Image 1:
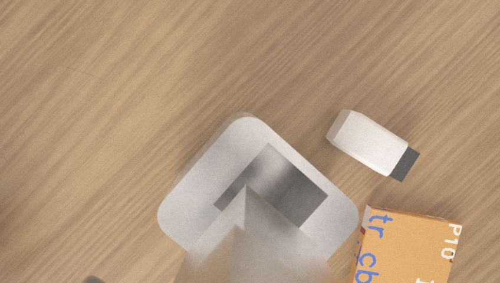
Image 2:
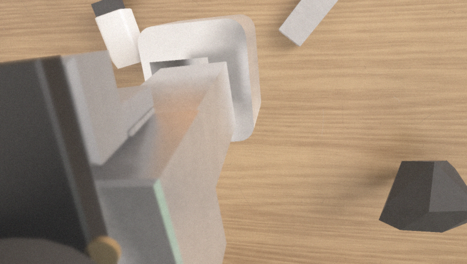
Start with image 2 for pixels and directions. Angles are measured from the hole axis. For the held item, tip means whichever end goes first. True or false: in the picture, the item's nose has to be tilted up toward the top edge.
False
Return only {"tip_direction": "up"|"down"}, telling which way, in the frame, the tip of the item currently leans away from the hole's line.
{"tip_direction": "up"}
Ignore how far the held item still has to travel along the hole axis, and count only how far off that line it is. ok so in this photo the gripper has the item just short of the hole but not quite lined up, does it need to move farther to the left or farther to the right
farther to the left
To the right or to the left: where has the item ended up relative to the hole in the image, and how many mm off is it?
To the right, 15 mm
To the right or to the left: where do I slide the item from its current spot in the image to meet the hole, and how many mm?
To the left, 15 mm
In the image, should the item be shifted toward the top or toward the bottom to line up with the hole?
Toward the bottom
